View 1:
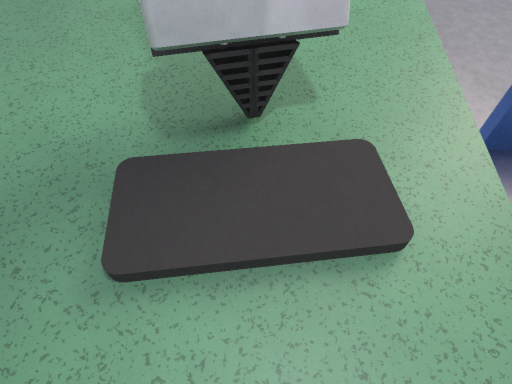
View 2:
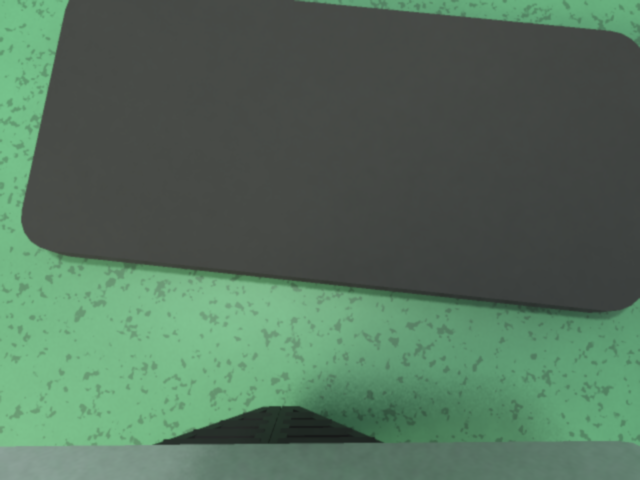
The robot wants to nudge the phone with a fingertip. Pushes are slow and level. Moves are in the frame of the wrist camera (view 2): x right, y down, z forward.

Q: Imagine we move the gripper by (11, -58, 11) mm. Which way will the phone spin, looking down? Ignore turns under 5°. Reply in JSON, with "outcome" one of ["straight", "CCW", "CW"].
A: {"outcome": "straight"}

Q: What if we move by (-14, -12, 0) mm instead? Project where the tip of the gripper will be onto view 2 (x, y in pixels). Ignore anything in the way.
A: (224, 383)
